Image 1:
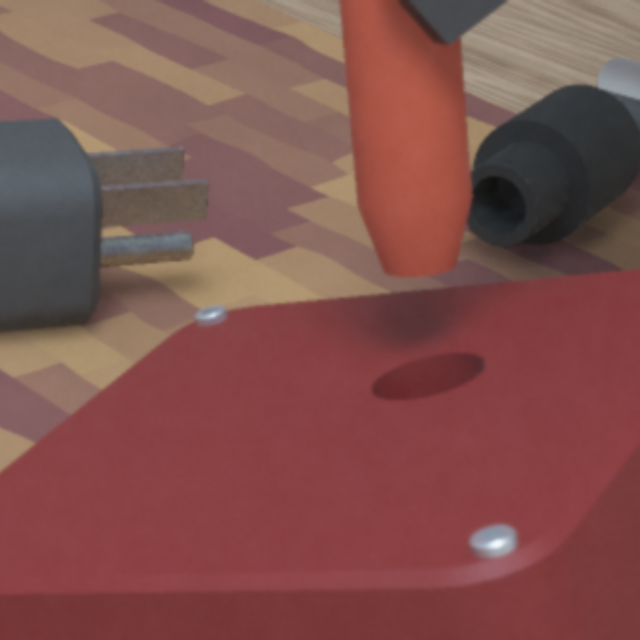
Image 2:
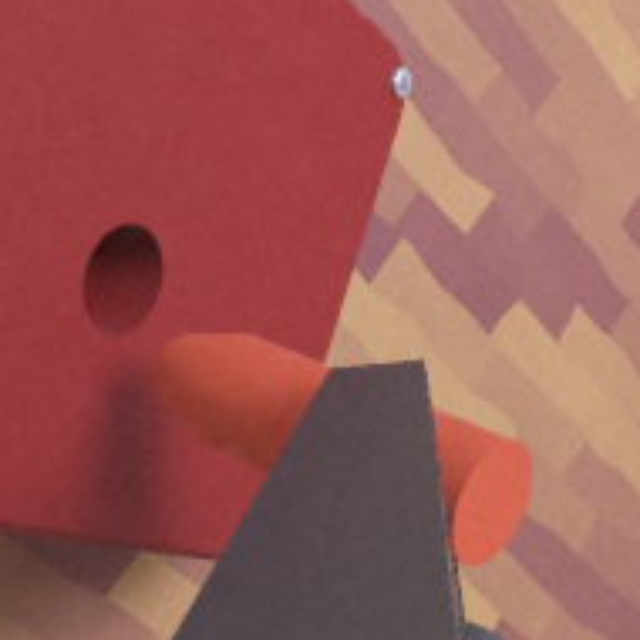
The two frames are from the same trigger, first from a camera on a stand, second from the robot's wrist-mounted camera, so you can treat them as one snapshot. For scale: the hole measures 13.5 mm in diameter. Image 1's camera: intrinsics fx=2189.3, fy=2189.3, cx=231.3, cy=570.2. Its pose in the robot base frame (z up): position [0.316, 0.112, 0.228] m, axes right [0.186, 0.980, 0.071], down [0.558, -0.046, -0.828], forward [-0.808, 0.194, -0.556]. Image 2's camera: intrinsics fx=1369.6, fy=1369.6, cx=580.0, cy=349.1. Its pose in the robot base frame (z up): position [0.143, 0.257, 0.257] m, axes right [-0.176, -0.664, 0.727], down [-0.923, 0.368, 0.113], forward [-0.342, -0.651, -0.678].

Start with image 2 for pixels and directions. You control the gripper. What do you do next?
Tilt the held peg's tail end 6° toward the top of the picture and 7° to the far side, pivoting on its tip. Move the held peg 8.4 mm toward the top of the picture and 1.4 mm to the near side. Then slide it straight in.
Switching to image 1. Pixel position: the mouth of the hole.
(428, 376)
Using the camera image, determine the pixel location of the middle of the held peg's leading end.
(420, 267)
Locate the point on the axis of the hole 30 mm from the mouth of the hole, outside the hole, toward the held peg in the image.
(366, 125)
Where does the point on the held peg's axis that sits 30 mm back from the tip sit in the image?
(399, 5)
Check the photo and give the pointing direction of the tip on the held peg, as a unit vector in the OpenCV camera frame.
[0.11, 0.93, 0.36]
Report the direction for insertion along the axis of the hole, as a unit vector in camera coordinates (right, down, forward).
[0.26, 0.88, 0.39]
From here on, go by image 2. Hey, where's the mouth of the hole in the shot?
(124, 279)
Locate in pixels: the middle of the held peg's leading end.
(182, 369)
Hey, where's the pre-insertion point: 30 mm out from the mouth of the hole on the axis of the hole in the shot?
(338, 331)
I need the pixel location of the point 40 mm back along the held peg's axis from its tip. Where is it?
(453, 486)
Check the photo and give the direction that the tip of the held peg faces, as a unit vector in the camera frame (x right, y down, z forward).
[-0.83, -0.29, 0.48]
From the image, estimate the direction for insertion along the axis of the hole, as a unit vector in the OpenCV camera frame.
[-0.91, -0.21, 0.36]
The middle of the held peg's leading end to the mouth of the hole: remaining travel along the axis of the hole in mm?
10.3 mm
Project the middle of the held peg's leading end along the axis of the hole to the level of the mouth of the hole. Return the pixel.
(113, 350)
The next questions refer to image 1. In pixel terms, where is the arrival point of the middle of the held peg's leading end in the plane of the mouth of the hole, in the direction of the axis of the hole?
(439, 349)
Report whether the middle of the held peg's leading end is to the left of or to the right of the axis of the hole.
Right
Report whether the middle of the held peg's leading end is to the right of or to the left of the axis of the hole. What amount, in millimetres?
Right, 2.0 mm
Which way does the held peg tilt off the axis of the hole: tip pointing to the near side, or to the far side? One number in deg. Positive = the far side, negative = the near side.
-3
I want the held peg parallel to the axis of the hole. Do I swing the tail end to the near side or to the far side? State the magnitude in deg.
Near side, 3°
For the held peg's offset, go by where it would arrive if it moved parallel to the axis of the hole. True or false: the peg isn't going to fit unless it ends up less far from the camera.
True
